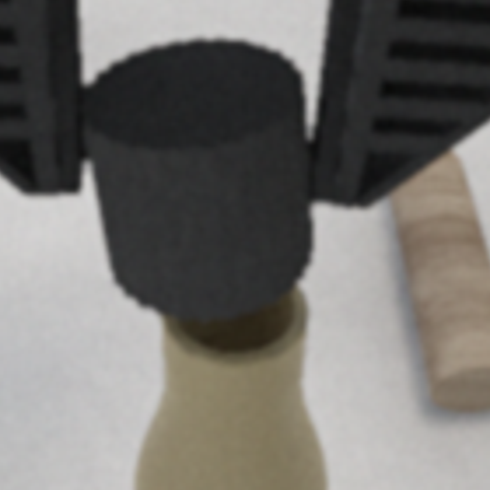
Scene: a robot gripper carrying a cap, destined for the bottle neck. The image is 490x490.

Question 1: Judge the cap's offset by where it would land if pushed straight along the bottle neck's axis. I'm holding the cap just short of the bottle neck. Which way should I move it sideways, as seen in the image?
Right.
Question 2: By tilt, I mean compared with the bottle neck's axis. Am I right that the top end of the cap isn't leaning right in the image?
Yes
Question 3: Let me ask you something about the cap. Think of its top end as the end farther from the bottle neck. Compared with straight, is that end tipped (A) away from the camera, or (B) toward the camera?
A
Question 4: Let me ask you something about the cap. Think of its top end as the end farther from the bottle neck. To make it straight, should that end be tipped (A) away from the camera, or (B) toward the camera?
B
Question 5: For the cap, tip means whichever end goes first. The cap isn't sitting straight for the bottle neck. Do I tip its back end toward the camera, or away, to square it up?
Toward
